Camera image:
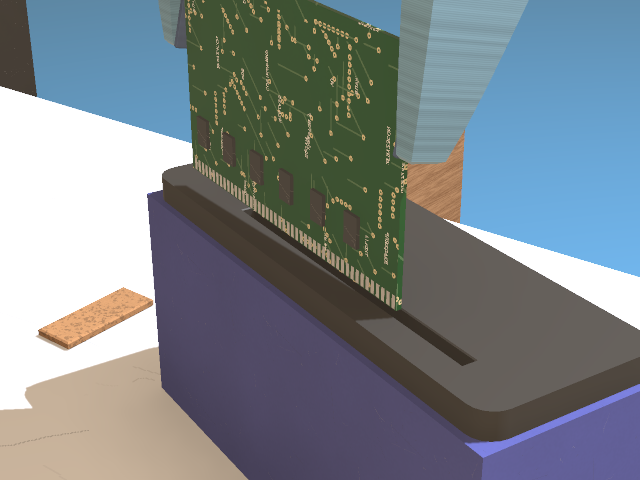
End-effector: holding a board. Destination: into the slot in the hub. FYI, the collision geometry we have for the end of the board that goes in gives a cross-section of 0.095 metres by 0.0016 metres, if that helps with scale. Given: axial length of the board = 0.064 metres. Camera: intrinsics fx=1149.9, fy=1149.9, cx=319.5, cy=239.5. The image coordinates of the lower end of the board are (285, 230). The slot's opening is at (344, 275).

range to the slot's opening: 28.6 cm
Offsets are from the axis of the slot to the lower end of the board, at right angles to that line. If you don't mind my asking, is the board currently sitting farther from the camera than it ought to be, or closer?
farther
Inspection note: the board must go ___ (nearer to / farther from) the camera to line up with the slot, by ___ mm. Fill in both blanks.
Nearer to, 18.2 mm
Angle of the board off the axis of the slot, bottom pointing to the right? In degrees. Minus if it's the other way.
0
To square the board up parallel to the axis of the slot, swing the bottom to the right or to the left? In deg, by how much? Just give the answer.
0 degrees
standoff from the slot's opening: 3.7 mm
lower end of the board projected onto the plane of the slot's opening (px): (285, 243)
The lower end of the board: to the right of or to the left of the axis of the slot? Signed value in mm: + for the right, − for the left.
-14.9
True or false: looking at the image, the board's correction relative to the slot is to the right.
True
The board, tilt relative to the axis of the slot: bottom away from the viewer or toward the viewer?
away
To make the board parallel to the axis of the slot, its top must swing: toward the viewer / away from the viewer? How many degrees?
3 degrees away
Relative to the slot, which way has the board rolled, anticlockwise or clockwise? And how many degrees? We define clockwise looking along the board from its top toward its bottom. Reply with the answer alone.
2 degrees anticlockwise
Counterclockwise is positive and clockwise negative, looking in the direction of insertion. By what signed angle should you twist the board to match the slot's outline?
-2°
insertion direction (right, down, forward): [0.00, 0.90, 0.44]
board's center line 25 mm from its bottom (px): (284, 142)
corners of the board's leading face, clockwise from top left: (197, 171), (202, 169), (394, 305), (389, 307)
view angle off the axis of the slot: 62 degrees
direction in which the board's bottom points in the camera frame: [0.00, 0.88, 0.48]
